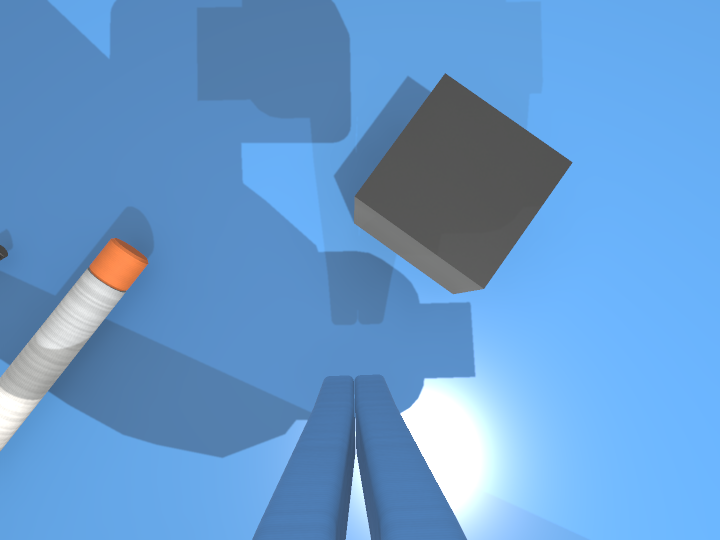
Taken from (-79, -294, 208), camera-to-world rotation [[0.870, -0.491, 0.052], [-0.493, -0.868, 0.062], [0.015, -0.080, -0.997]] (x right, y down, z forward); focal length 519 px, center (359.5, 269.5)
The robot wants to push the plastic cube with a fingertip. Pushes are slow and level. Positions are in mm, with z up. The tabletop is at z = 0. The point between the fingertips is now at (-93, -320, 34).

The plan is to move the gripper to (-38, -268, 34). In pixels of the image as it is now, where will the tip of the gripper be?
(420, 186)

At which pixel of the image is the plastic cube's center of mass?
(449, 196)

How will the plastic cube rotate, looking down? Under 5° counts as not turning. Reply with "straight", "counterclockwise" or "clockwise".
clockwise

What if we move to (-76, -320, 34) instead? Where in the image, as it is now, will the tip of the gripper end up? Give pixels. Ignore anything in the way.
(398, 375)
